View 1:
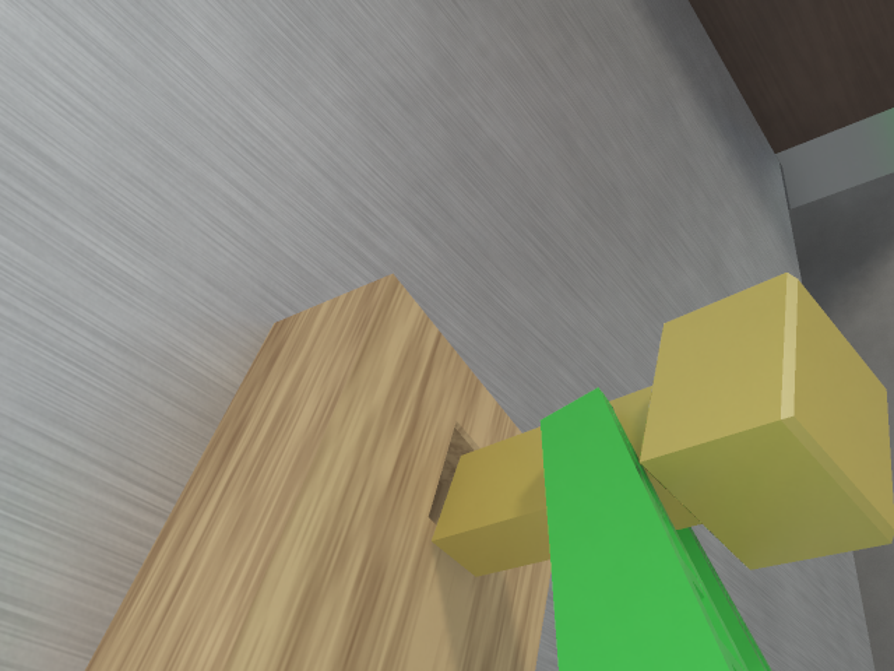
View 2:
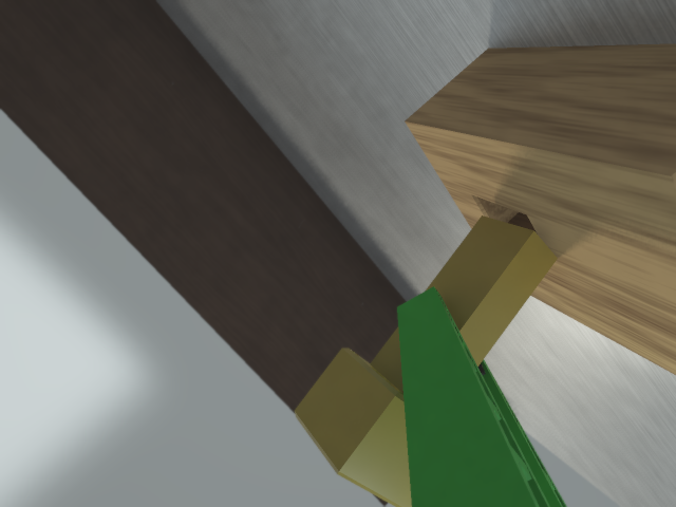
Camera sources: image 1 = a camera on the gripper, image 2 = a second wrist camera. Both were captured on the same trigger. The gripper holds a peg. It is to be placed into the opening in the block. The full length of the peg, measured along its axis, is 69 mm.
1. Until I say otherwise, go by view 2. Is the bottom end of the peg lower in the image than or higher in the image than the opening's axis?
lower
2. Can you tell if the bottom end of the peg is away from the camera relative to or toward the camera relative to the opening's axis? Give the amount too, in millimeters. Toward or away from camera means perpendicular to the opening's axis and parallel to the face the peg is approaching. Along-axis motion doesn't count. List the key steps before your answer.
View 2: tip at (518, 236), opening at (509, 225)
View 1: tip at (468, 514), opening at (466, 491)
Let g be the gap along the axis, d the offset away from view 2's camera, and s the offset downward in view 2
s ≈ 3.4 mm
In view 2 it looks 0.3 mm out along the axis: 0.94 g + 0.33 d = 0.3
In view 1 it looks 4.0 mm across the axis (down is positive): -1.0 d - 0.1 s = 4.0
Solving: g = 1.8 mm, d = -4.3 mm
So: 4.3 mm toward
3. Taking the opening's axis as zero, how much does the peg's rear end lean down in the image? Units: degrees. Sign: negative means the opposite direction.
10
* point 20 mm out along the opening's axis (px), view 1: (561, 469)
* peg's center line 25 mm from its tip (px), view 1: (577, 481)
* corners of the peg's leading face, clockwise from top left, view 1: (460, 455), (501, 491), (476, 577), (431, 541)
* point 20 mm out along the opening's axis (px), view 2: (452, 277)
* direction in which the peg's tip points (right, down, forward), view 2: [0.61, -0.79, 0.08]
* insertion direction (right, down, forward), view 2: [0.74, -0.66, 0.09]
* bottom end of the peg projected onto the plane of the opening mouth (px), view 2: (523, 231)
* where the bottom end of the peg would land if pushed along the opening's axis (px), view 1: (459, 516)
